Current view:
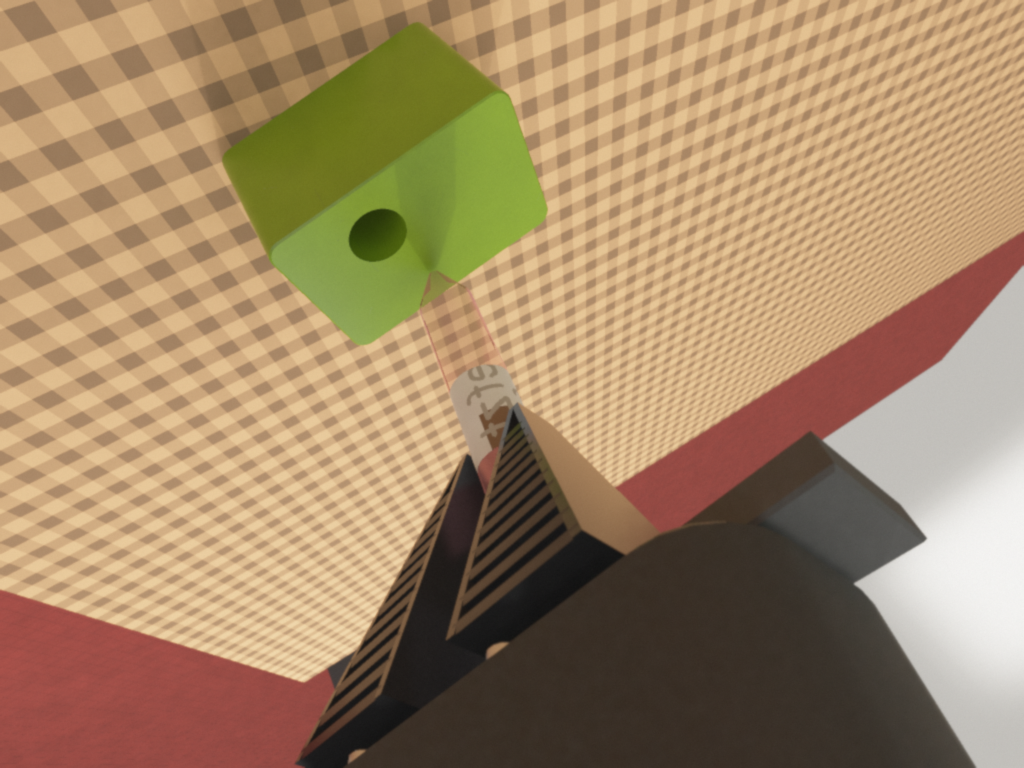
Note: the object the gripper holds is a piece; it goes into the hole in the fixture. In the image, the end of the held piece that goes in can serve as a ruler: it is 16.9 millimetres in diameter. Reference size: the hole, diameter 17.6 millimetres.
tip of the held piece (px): (434, 276)
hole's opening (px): (378, 236)
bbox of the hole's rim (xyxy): [348, 208, 406, 261]
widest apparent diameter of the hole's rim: 61 px
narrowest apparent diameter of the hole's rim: 50 px
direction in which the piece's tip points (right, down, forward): [-0.33, -0.71, 0.62]
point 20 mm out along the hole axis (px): (406, 276)
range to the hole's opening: 17.5 cm
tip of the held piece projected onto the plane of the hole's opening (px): (431, 271)
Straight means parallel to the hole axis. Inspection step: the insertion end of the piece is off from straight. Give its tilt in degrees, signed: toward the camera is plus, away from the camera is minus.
-7°
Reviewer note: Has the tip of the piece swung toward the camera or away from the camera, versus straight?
The tip has swung 7° away from the camera.
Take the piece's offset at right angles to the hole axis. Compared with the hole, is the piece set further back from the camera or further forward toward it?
Further back
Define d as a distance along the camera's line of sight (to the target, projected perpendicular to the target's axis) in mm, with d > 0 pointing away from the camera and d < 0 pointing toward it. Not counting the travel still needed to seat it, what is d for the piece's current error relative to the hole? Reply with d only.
24
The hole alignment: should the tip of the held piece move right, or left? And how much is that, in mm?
7 mm left
